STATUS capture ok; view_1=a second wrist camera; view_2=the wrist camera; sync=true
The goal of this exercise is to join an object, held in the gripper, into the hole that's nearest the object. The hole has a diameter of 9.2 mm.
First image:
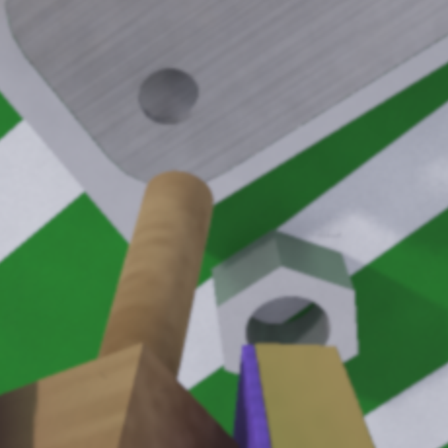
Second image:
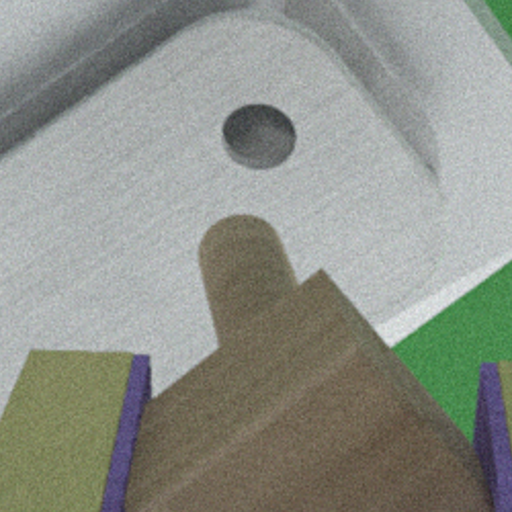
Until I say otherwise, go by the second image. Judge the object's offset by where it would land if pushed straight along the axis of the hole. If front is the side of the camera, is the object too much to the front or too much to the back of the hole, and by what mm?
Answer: Too much to the front, 1.5 mm.
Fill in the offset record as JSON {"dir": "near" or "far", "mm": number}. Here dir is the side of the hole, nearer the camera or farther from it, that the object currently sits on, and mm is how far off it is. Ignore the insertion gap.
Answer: {"dir": "near", "mm": 1.5}
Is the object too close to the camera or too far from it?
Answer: Too close
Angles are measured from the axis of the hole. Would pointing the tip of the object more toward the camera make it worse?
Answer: No
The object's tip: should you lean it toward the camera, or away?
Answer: toward
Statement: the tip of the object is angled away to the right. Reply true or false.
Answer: false
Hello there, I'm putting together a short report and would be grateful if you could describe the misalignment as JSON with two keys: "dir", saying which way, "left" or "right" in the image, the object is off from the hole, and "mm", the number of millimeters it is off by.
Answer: {"dir": "left", "mm": 0.6}
